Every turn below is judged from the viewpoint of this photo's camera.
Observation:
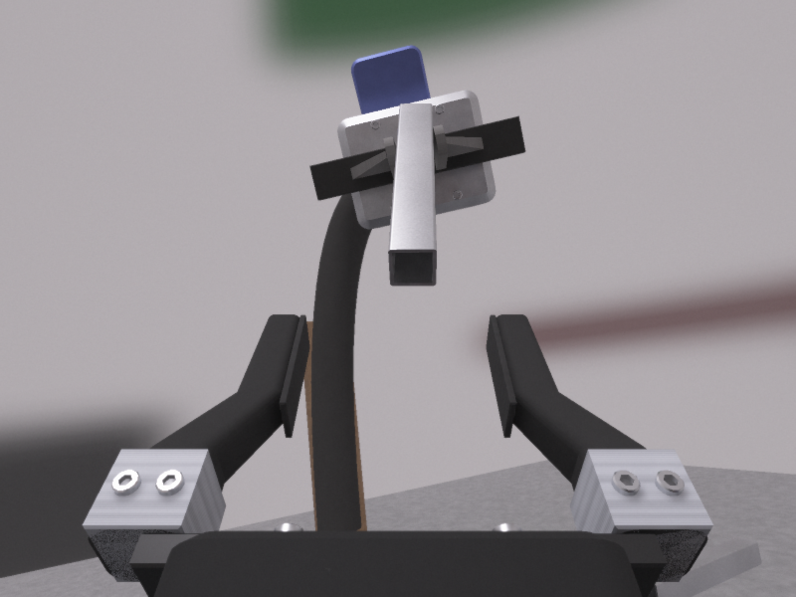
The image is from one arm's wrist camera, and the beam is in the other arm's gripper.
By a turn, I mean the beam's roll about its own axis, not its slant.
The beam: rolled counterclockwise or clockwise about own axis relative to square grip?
Clockwise
